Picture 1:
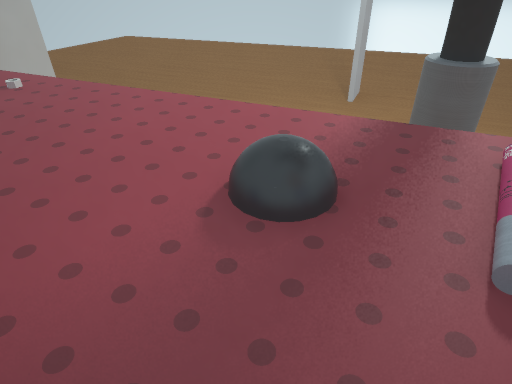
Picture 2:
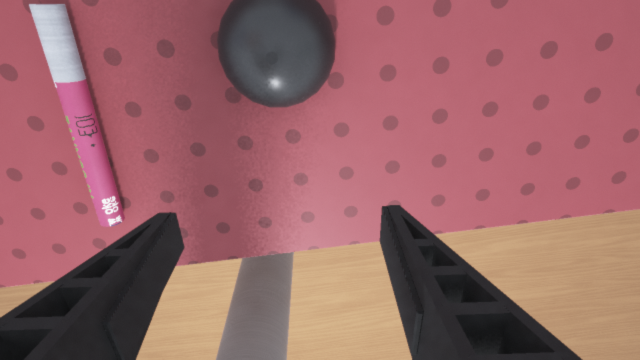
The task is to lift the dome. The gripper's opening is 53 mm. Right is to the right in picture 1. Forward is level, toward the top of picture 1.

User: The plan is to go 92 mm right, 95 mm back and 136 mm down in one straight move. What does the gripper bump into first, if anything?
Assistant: Nothing
